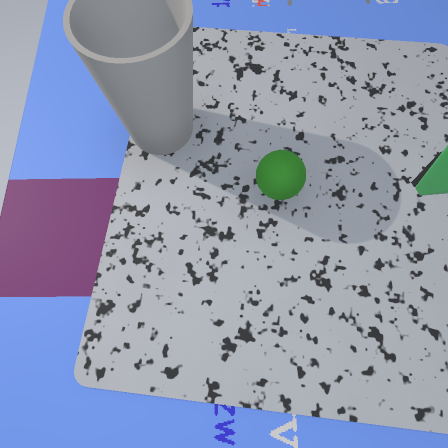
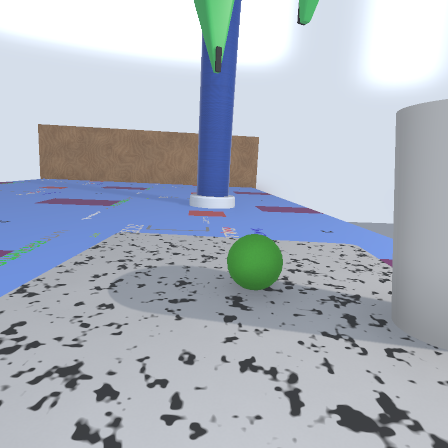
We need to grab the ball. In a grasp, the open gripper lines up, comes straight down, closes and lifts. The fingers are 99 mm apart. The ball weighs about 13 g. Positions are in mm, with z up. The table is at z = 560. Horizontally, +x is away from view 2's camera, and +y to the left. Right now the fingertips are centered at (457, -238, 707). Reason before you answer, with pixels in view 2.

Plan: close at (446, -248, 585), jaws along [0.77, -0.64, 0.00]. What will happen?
Open fingertips: (205, 258) and (291, 235)
Their height above the table: 25 mm
Way in: clear.
The fingers overlap it by 9 mm from their tips.
They meet a corner or a slope.
That's too steep for friction to hold.
Answer: It slips out of the fingers as they lift.
